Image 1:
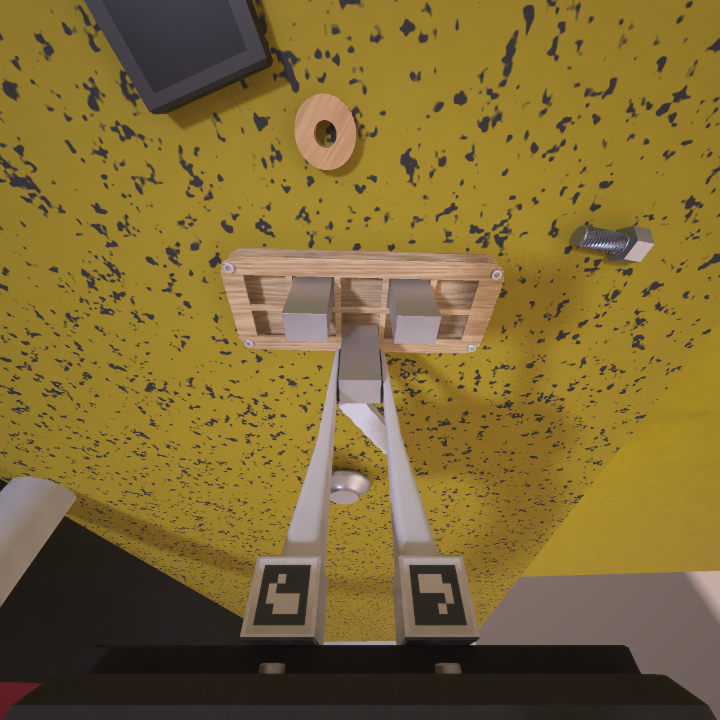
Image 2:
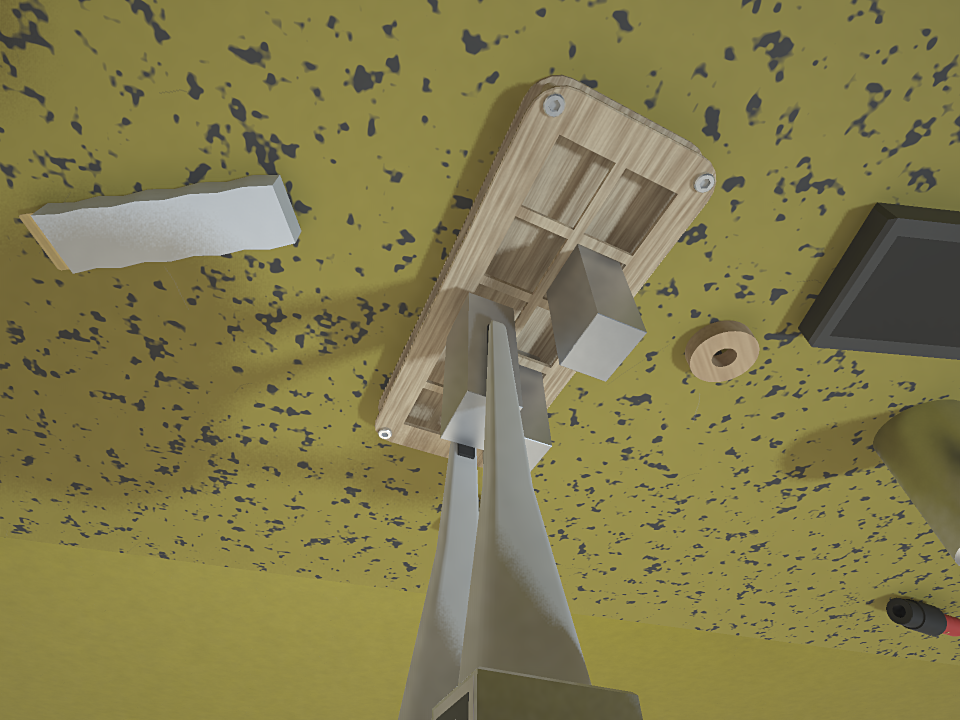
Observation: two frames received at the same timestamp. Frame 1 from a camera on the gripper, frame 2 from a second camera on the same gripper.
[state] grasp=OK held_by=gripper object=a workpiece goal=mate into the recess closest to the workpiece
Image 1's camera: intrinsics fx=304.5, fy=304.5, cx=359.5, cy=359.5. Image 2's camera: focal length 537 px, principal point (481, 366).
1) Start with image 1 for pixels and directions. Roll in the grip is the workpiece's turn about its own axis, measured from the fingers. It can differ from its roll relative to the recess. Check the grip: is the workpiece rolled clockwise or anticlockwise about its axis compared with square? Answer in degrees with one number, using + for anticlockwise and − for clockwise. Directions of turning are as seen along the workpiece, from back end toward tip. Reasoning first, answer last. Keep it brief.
Across its tip, its midline runs from (343, 336) to (376, 336)
Square in the fingers, that would run from (343, 336) to (376, 336)
So it's rolled about 0°
Answer: 0

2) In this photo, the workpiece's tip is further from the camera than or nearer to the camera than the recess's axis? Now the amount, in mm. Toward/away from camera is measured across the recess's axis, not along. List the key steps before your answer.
Image 1: tip at (360, 336), recess at (360, 325)
Image 2: tip at (479, 323), recess at (489, 318)
Let g be the gap along the axis, d the offset away from image 1's camera, and s the offset to the right in image 1
s ≈ -0.1 mm
In image 1 it looks 6.1 mm out along the axis: 0.56 g + 0.83 d = 6.1
In image 2 it looks 1.5 mm out along the axis: 0.59 g - 0.35 d + 0.73 s = 1.5
Solving: g = 5.0 mm, d = 4.0 mm
Answer: further, 4.0 mm

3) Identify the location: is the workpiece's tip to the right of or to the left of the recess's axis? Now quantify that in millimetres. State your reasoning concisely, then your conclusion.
Tip at (360, 336), recess at (360, 325)
Gap along the axis ≈ 5.1 mm
Pushed straight in, it lands at (360, 331)
Its miss has a component of 0.2 px to the left
Scale that way ≈ 1.7 px/mm
Offset = 0.2 / 1.7 = 0.1 mm
Answer: left, 0.1 mm
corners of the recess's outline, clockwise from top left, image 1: (341, 312), (380, 313), (378, 338), (341, 337)
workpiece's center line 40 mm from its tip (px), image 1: (359, 385)
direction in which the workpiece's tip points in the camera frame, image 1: [0.00, -0.65, 0.76]
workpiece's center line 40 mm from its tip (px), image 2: (480, 411)
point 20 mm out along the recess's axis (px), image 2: (491, 356)
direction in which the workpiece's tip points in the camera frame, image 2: [-0.01, -0.66, 0.75]
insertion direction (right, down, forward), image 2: [-0.01, -0.66, 0.75]
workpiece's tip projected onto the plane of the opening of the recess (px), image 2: (479, 314)
